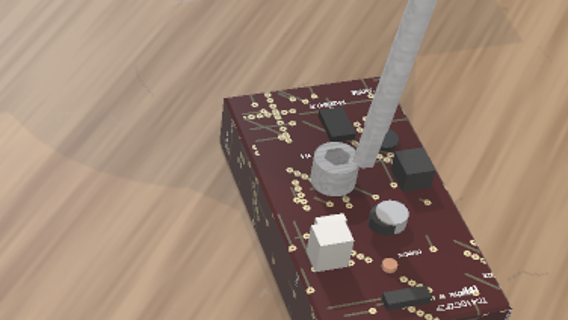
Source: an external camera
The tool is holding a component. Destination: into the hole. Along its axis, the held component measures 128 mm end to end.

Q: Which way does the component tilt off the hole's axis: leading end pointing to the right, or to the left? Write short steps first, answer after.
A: Leading end at (363, 161)
30 mm back along its center line: (404, 50)
If it were straight, that would be at (387, 50)
The difference has a component of 16.2 px to the right
At about 5.1 px/mm, that's 16.2 / 5.1 = 3.2 mm
Its top leans asin(3.2 / 30) = 6° that way, so its leading end points to the left
Final answer: Left

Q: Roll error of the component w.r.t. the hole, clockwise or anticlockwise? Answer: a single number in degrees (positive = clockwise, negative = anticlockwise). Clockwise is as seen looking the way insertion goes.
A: 0

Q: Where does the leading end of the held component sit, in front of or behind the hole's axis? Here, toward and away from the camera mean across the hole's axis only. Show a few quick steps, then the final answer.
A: Leading end at (363, 161), hole at (337, 156)
Gap along the axis ≈ 3.1 mm
Pushed straight in, it lands at (361, 172)
Its miss has a component of 10.8 px toward the viewer
Scale that way ≈ 3.12 px/mm
Offset = 10.8 / 3.12 = 3.5 mm
Final answer: In front

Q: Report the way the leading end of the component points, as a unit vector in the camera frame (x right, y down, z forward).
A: [-0.16, 0.63, 0.76]
